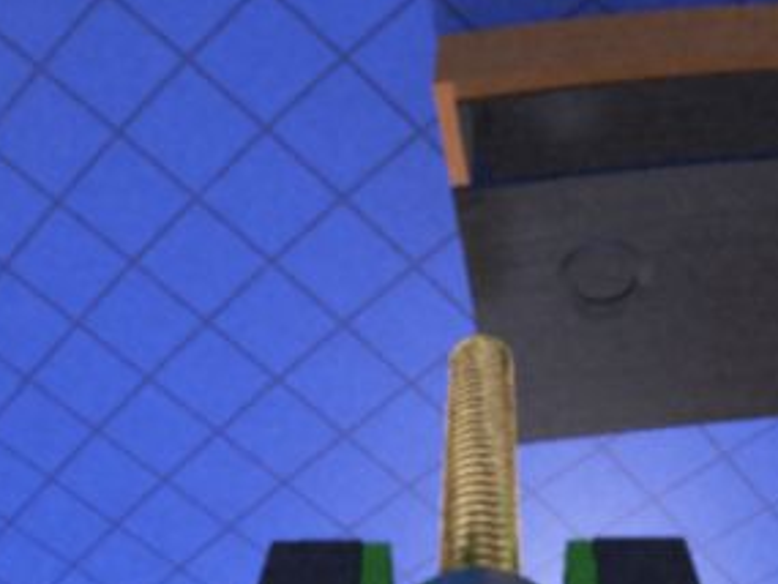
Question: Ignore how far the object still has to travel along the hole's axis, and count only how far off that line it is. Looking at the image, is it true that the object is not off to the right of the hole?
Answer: Yes
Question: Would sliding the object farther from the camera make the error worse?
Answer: Yes
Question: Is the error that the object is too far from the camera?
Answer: Yes
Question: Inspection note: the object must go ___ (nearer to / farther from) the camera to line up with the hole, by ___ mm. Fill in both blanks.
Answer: Nearer to, 3.9 mm
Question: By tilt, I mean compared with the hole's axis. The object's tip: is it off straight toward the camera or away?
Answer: Away, by 4°.
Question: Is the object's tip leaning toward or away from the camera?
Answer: It's leaning away from the camera.
